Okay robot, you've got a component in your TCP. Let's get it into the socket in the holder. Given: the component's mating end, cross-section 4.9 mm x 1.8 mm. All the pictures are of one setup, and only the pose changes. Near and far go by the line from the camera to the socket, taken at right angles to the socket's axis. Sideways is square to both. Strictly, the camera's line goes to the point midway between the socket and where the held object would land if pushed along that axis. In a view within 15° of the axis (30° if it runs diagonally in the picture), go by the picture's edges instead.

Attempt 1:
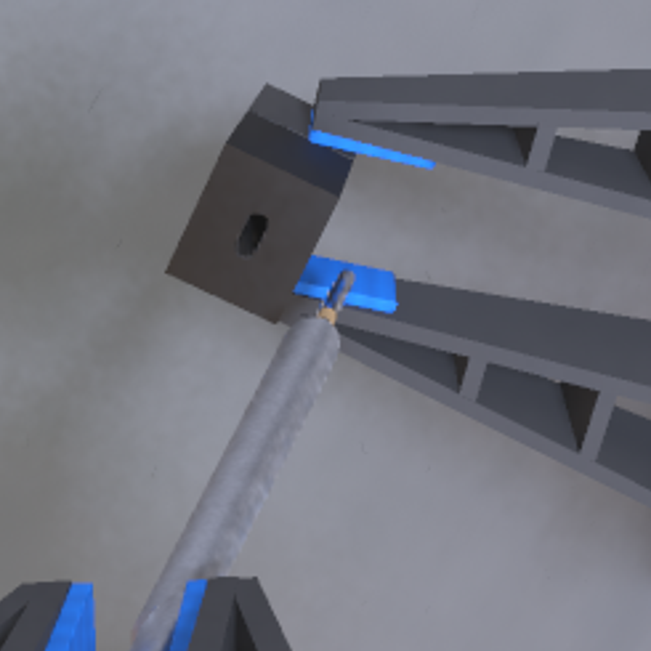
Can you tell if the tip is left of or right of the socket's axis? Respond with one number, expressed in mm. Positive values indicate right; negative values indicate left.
11

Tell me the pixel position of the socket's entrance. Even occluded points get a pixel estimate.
[251, 235]

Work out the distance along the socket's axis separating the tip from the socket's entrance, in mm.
2 mm

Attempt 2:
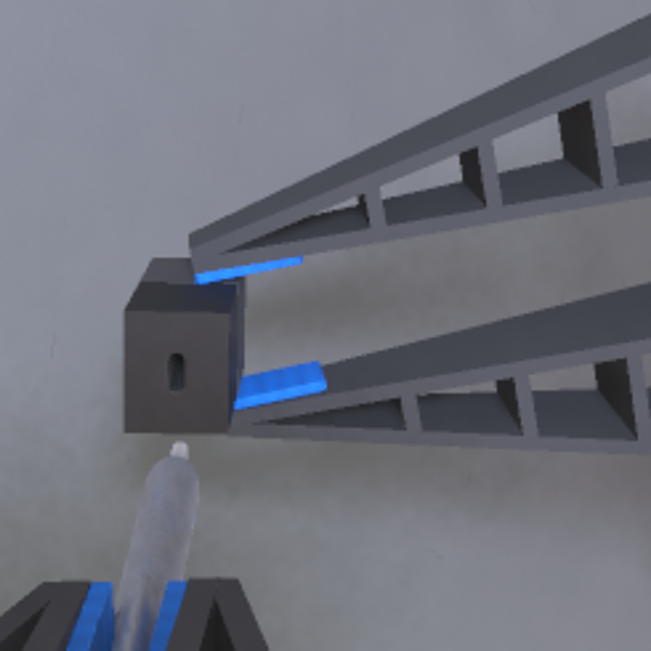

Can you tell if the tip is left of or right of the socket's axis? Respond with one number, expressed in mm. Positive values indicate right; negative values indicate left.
4

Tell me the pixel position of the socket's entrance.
[176, 373]

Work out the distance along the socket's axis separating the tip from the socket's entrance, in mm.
30 mm

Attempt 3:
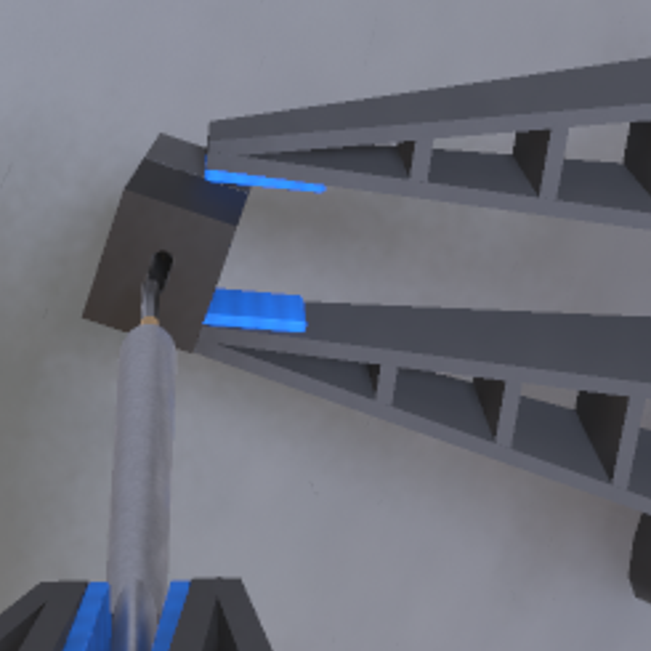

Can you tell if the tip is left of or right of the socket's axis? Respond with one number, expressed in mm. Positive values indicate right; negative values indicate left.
0

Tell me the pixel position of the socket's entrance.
[158, 272]

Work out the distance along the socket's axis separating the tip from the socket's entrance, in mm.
12 mm

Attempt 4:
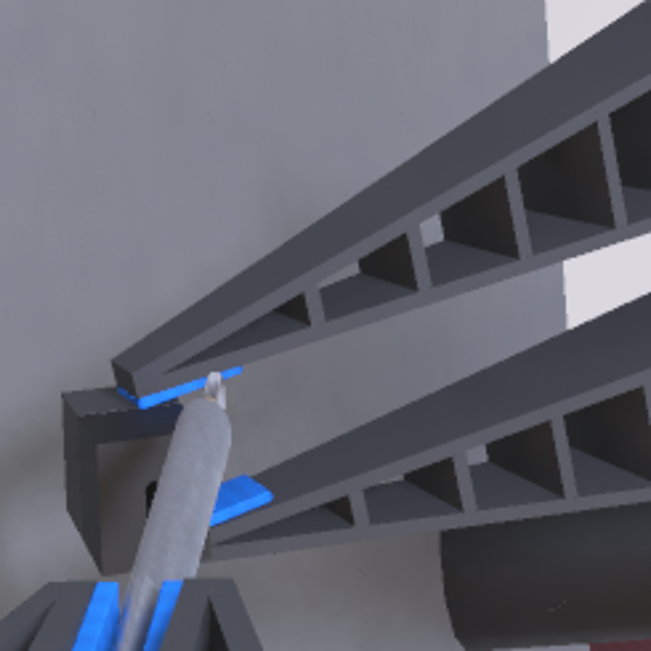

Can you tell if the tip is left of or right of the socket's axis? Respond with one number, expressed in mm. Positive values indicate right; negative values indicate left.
3

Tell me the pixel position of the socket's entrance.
[155, 502]

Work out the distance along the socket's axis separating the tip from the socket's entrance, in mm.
20 mm

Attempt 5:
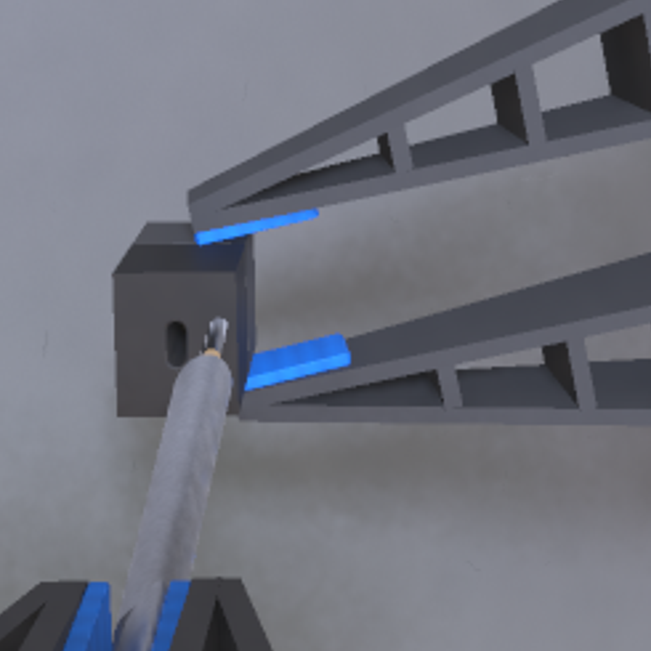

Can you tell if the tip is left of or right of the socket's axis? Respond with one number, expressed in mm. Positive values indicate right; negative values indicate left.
4

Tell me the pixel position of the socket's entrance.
[176, 345]

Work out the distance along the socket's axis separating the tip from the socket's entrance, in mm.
3 mm

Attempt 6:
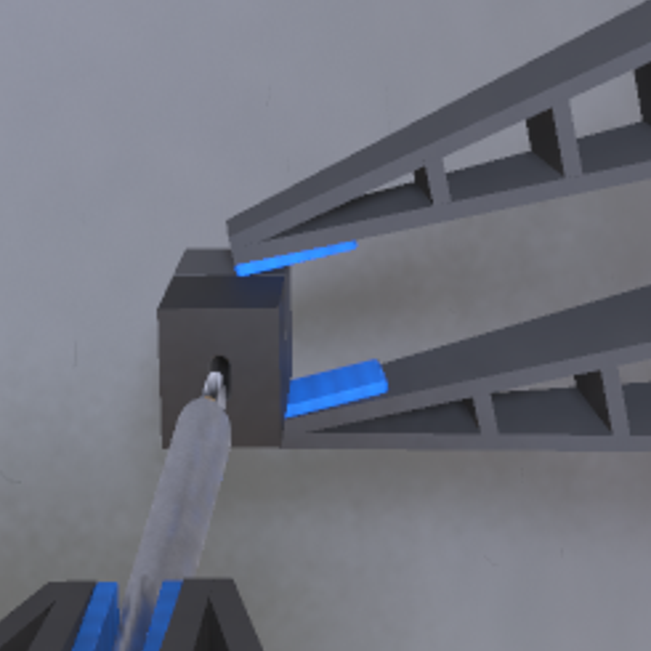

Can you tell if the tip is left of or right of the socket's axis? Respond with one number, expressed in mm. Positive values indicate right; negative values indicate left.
0

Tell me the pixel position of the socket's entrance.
[219, 378]

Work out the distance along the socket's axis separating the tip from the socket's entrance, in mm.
4 mm

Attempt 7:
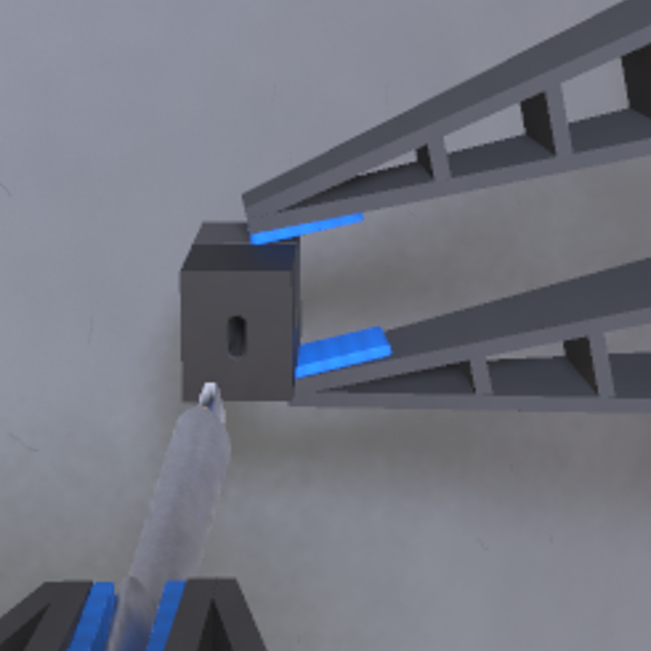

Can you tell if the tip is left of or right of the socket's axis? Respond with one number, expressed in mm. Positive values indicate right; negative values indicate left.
0

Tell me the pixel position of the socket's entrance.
[236, 337]

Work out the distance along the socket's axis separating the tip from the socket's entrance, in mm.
19 mm
